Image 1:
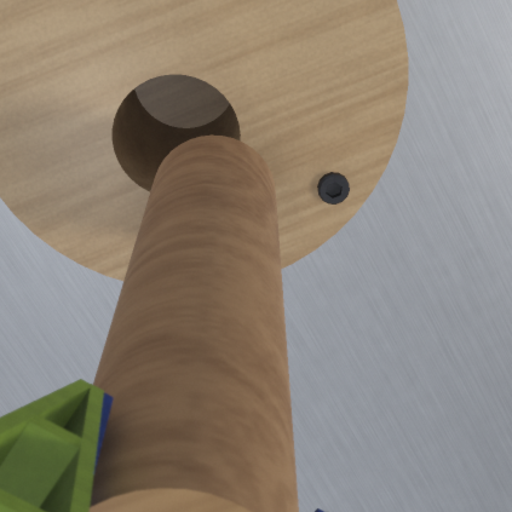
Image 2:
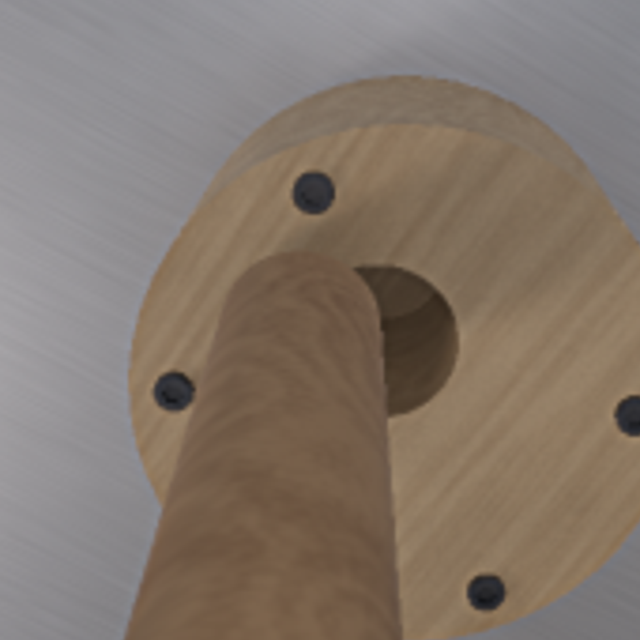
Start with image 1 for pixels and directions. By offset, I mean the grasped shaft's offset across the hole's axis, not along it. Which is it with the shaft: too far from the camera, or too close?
Too far from the camera, 9.5 mm.
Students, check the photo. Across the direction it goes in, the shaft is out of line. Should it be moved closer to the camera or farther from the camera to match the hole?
Closer
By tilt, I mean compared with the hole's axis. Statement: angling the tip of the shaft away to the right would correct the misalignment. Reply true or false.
false
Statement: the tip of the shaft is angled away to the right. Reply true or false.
true
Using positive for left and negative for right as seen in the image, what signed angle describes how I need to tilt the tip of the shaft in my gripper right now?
2°
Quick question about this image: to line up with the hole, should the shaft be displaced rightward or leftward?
It should be displaced leftward.
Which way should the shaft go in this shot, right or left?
It should go left.
